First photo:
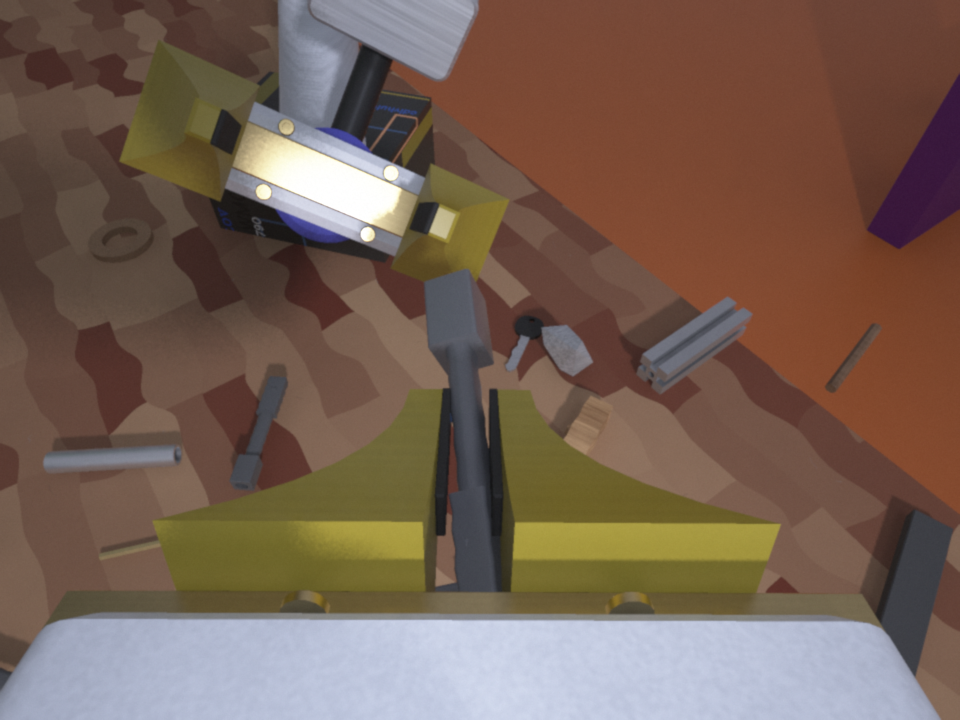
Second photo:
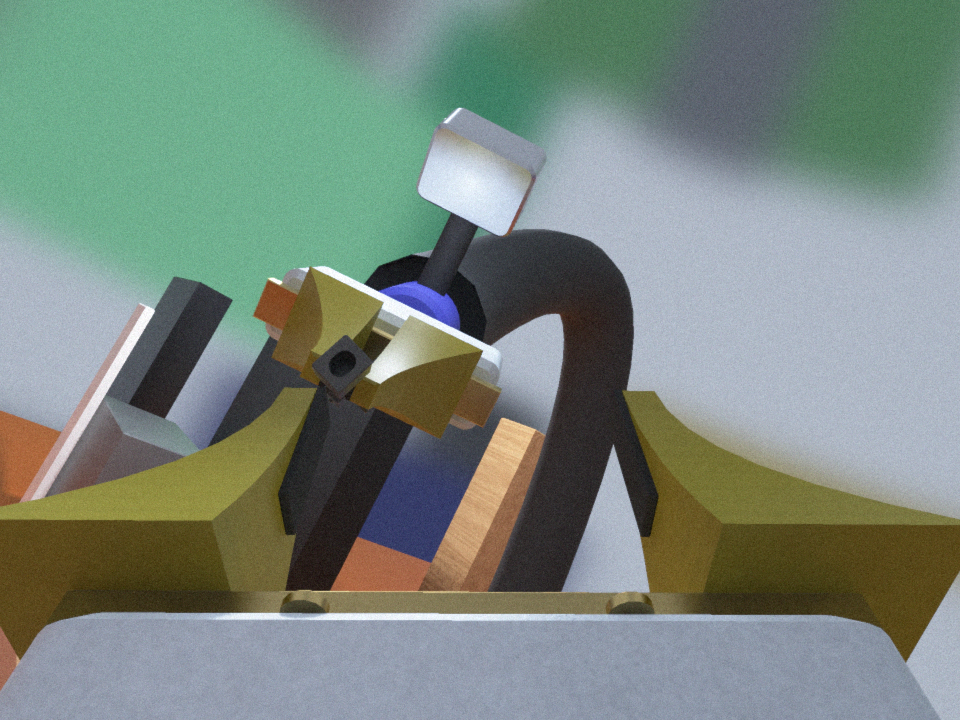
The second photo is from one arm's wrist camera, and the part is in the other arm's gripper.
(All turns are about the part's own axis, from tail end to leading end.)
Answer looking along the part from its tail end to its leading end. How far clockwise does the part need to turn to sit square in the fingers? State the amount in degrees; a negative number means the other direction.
20
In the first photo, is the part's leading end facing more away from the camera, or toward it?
Away
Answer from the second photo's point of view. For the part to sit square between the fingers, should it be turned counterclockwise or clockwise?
Counterclockwise
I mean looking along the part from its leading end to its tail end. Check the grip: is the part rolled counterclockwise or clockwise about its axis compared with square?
Clockwise
